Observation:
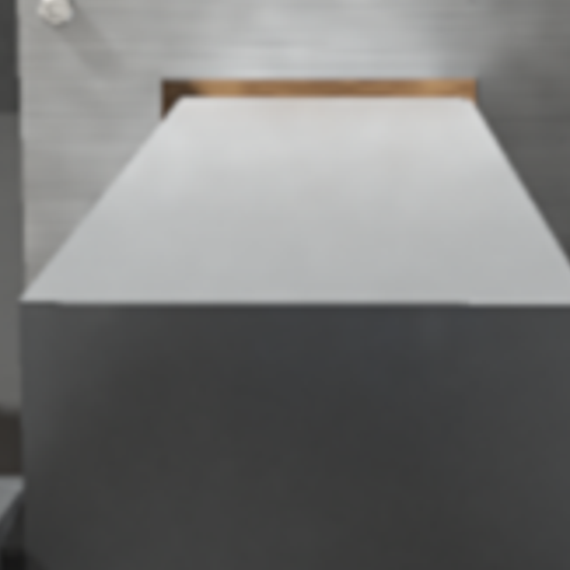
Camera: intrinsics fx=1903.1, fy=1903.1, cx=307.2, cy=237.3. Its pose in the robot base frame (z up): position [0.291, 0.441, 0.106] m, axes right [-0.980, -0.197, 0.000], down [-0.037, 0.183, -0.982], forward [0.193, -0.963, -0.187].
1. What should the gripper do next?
It's lined up and straight, so guide it straight in.
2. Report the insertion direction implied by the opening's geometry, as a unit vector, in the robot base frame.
[0.20, -0.98, 0.00]
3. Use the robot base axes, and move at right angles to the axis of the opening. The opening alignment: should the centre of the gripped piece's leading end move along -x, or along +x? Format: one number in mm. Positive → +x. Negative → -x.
+0.8
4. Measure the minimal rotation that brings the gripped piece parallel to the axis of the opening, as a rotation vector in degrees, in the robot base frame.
[-1, 0, 1]
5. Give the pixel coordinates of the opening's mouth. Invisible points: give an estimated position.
(319, 234)
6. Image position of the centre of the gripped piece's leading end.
(325, 240)
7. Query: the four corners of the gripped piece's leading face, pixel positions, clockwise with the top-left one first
(181, 98), (469, 98), (465, 378), (185, 377)
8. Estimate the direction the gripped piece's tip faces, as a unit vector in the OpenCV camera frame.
[0.02, -0.18, 0.98]
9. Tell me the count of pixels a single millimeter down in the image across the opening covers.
6.9
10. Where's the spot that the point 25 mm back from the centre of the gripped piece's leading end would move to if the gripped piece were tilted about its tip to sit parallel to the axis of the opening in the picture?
(327, 277)
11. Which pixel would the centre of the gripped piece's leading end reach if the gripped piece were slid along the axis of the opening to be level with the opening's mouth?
(325, 234)
